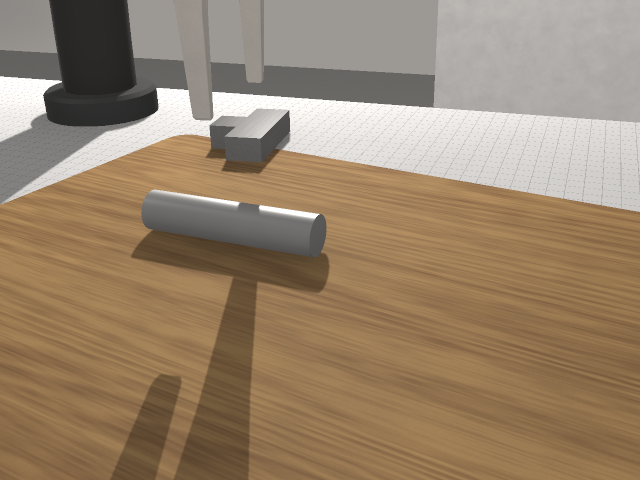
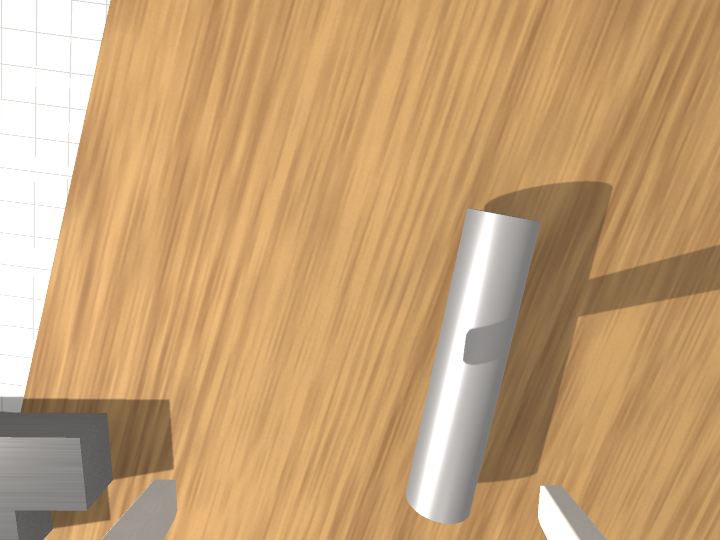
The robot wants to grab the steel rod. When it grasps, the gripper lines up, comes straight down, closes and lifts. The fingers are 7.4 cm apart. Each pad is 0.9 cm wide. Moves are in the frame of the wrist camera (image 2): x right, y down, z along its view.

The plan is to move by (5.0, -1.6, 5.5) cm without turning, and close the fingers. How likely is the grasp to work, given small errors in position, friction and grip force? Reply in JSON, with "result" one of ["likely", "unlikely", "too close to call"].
{"result": "likely"}
